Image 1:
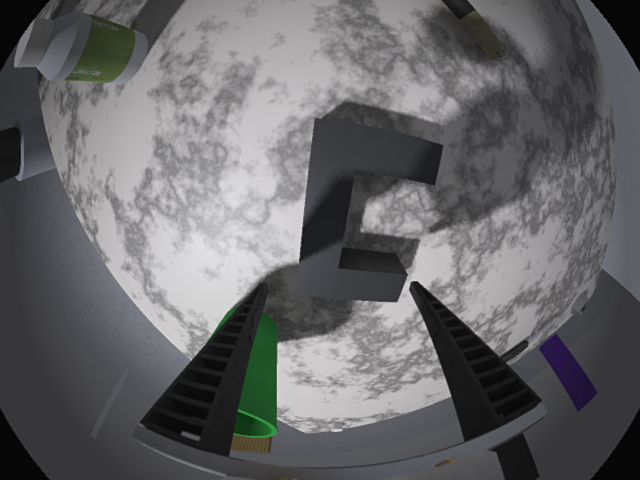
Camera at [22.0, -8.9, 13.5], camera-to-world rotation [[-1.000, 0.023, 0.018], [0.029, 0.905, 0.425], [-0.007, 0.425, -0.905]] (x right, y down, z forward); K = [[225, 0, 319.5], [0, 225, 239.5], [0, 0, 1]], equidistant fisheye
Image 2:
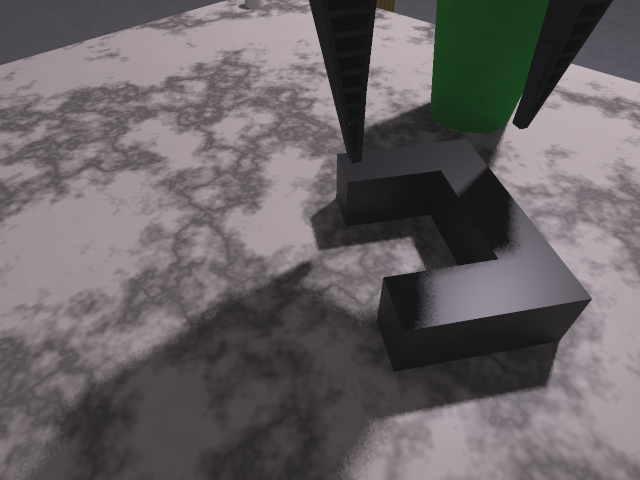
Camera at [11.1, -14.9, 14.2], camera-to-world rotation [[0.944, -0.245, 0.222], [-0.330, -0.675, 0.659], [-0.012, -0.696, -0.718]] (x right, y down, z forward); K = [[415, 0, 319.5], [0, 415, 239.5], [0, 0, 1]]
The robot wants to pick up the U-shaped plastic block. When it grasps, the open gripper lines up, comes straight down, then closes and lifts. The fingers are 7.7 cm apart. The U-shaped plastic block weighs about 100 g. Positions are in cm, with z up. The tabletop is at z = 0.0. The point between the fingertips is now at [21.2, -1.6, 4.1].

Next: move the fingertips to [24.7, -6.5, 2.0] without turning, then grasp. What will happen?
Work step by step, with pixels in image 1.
Open fingertips: [208, 192] and [346, 187]
Their height above the table: 2.0 cm
Way in: a finger hits the U-shaped plastic block at [350, 185].
Answer: A finger hits the U-shaped plastic block on the way in.

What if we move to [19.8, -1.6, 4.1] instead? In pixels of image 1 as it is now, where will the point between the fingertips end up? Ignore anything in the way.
[368, 286]

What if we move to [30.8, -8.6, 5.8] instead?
[128, 176]

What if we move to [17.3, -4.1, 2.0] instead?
[405, 227]

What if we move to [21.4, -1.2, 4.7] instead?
[338, 302]

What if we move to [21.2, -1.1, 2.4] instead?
[338, 278]

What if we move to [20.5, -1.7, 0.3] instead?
[348, 252]

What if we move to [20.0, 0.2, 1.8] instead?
[356, 288]
